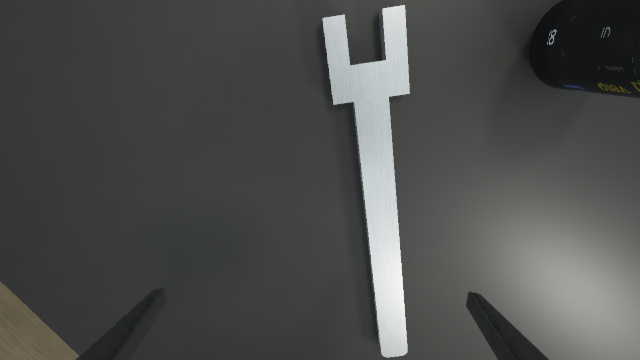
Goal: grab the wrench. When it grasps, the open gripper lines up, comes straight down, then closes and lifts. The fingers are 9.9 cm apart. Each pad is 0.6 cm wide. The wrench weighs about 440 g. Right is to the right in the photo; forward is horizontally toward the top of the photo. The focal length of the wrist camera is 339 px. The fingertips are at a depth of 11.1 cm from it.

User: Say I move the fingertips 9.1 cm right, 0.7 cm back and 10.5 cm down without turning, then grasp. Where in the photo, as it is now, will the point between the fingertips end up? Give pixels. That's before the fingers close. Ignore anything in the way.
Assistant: (462, 196)

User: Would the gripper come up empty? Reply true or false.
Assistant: true
